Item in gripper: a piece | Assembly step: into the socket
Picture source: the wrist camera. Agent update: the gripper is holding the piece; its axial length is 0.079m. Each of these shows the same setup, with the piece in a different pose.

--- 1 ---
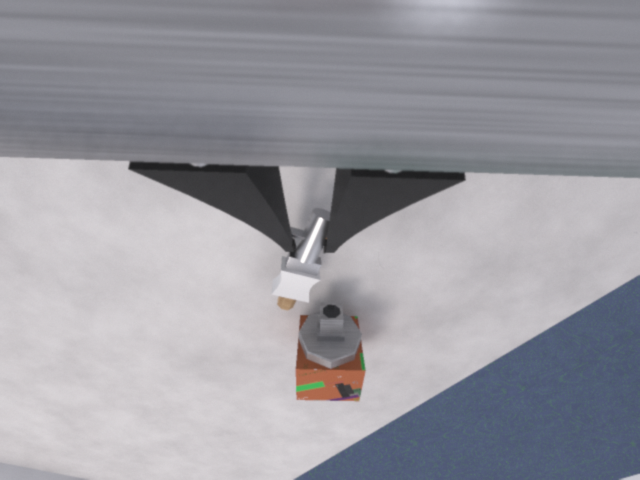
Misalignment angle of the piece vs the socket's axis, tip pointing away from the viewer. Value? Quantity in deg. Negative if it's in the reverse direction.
+1
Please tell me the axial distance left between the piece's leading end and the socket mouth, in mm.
5

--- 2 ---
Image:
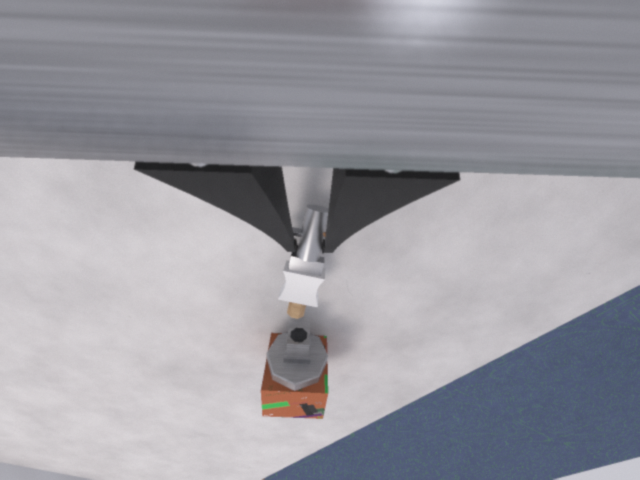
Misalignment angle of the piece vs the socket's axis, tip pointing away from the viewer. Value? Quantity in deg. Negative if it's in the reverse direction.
-11
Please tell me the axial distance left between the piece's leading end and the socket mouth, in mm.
24

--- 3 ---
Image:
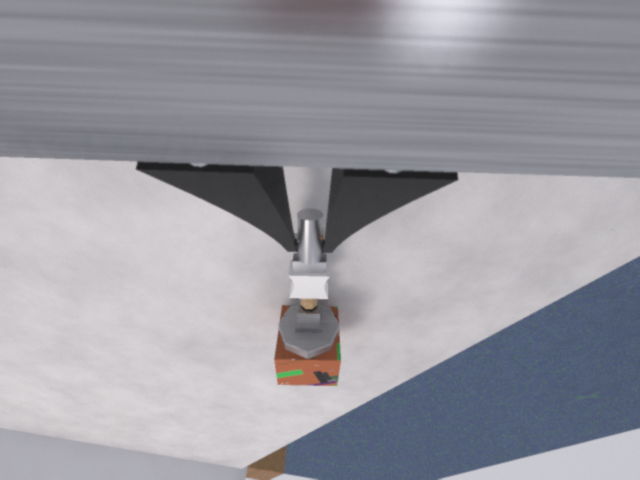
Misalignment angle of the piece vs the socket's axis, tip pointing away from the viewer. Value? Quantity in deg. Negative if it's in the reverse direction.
0
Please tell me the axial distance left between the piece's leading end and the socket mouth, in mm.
2
